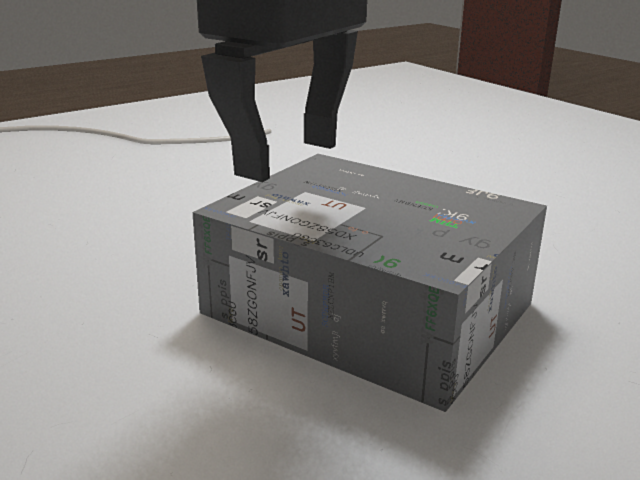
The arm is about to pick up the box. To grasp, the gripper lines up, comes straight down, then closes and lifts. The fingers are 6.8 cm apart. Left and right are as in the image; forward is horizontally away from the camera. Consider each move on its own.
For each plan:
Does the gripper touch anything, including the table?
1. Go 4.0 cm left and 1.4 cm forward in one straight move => No.
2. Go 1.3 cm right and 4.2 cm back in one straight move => No.
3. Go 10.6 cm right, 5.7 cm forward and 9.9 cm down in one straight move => Yes.
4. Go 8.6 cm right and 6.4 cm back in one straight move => No.
